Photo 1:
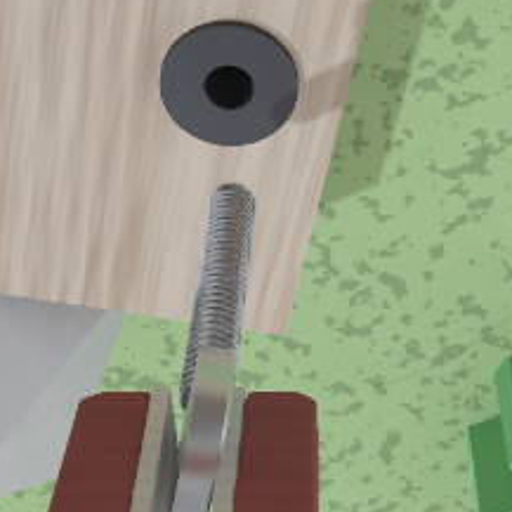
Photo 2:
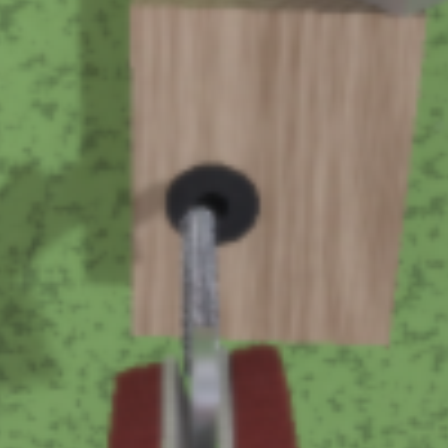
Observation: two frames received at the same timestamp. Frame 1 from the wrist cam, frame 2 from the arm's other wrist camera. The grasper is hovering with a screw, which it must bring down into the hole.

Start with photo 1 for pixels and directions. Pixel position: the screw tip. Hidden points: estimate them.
[233, 200]
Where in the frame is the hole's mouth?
[229, 88]
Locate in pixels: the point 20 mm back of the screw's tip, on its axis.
[216, 322]
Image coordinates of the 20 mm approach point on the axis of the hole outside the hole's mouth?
[223, 194]
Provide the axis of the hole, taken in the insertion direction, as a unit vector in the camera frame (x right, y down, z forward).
[-0.05, -0.64, 0.77]
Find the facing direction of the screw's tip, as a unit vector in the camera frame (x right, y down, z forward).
[0.00, -0.64, 0.77]
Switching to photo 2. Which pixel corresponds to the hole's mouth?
[212, 207]
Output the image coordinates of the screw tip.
[198, 220]
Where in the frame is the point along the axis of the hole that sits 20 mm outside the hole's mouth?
[208, 289]
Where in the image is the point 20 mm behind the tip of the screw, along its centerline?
[200, 309]
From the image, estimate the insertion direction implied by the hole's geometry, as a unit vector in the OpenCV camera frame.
[0.04, -0.45, 0.89]
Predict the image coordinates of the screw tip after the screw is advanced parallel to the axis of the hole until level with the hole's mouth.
[201, 174]
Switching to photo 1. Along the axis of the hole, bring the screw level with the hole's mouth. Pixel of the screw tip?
[236, 138]
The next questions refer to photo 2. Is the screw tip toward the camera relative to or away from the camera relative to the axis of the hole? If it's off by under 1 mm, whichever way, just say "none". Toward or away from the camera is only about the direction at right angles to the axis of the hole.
Toward
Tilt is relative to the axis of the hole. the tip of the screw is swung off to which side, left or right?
left
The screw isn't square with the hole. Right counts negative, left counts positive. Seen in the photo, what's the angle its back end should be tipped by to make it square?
2.9°
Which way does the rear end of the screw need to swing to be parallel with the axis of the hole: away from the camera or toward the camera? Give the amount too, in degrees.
0.6 deg away
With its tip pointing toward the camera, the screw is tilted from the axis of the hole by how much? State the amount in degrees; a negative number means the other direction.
-0.6
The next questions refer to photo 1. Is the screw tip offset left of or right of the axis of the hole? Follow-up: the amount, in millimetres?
1.1 mm right
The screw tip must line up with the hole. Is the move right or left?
Left
